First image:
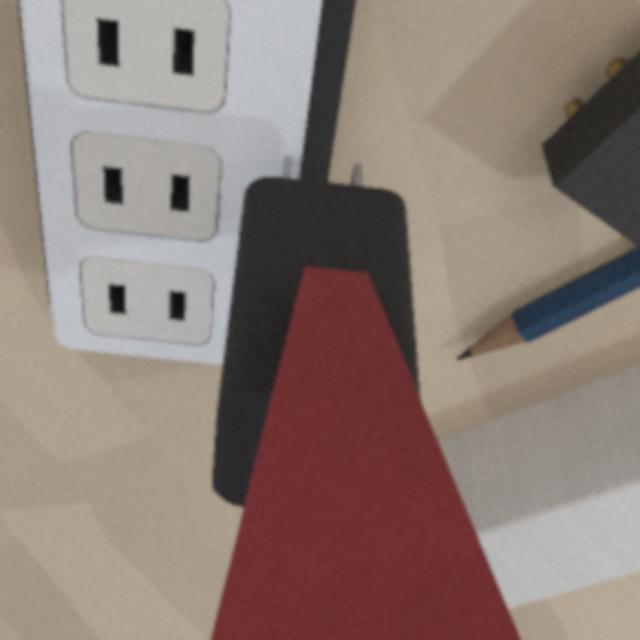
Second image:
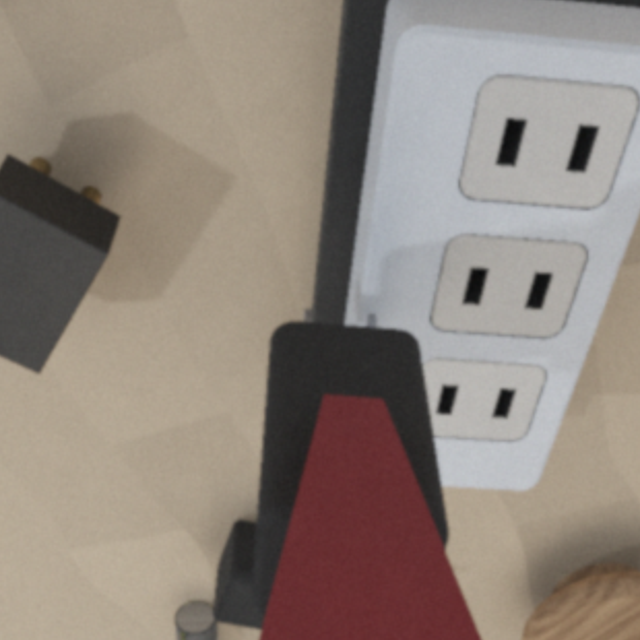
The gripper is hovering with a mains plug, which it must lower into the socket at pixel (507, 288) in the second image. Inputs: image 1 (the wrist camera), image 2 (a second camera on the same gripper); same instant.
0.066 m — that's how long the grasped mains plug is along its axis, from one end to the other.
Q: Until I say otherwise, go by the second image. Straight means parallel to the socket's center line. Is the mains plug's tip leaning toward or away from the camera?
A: It's leaning away from the camera.
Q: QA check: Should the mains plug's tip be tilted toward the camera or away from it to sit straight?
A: The tip should be tilted 2° toward the camera.
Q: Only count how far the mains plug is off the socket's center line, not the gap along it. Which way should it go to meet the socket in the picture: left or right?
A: Right
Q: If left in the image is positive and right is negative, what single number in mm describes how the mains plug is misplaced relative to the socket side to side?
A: +33.7 mm
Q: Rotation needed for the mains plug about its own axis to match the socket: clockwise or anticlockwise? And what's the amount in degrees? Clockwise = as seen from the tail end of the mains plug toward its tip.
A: 0°
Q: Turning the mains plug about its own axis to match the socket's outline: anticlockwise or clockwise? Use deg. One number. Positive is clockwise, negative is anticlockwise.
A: 0
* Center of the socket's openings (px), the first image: [146, 189]
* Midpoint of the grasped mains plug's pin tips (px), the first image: [321, 172]
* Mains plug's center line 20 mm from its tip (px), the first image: [319, 242]
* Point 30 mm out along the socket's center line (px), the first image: [117, 292]
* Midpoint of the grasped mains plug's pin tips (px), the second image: [338, 323]
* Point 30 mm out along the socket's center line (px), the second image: [536, 384]
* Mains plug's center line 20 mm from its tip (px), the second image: [340, 383]
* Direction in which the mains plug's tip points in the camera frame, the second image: [-0.01, -0.66, 0.75]
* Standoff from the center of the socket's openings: 1.9 mm
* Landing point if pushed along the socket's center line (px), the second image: [338, 318]
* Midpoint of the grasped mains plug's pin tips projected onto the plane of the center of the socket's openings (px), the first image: [321, 166]
